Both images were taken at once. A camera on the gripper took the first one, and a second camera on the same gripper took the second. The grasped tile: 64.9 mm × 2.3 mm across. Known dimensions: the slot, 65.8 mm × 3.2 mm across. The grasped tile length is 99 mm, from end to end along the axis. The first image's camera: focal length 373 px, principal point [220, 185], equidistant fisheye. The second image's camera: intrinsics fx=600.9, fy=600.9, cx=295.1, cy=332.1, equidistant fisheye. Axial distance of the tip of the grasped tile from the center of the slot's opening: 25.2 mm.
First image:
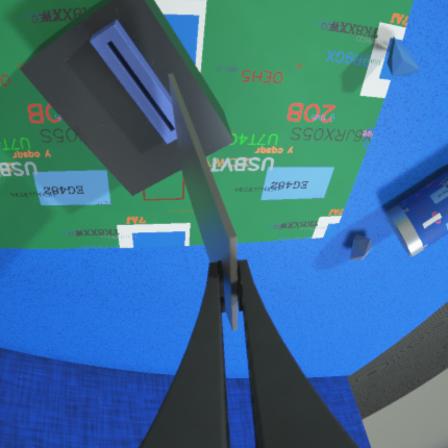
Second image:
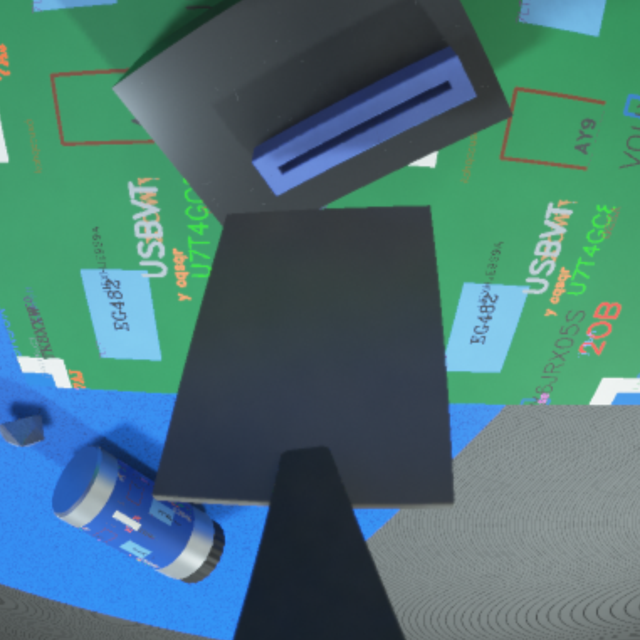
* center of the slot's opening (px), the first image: [142, 88]
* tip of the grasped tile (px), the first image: [177, 128]
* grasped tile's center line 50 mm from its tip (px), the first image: [200, 195]
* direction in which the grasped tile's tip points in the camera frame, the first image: [-0.27, -0.67, 0.69]
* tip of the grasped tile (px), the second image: [327, 211]
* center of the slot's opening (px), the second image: [362, 127]
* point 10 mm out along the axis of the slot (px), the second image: [364, 139]
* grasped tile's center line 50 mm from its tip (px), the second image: [315, 330]
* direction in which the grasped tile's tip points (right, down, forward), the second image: [0.10, -0.75, 0.65]
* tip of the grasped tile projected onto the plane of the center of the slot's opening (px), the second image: [325, 175]
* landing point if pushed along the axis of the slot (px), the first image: [175, 106]
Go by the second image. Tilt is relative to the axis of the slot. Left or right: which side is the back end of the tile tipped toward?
Left
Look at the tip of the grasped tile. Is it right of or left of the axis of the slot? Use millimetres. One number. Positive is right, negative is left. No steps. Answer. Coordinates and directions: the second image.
-14.4
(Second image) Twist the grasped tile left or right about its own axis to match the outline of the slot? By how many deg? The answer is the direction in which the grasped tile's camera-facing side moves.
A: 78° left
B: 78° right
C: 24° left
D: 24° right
C
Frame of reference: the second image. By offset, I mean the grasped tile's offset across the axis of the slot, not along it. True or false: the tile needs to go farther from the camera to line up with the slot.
False
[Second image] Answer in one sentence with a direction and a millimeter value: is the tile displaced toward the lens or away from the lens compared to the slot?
It is displaced 16.8 mm away from the lens.
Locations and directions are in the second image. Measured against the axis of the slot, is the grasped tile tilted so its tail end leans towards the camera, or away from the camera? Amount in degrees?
away, 7°
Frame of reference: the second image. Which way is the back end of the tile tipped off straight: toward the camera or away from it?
The back end is tipped away from the camera.
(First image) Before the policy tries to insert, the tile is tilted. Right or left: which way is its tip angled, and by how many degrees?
Left, 7 degrees
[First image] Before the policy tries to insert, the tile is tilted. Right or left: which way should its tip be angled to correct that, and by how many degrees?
Right, 7 degrees
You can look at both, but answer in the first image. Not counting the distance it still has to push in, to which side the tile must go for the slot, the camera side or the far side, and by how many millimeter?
To the camera side, 12.2 mm.
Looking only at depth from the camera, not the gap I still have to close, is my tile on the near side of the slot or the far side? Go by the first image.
It's on the far side.
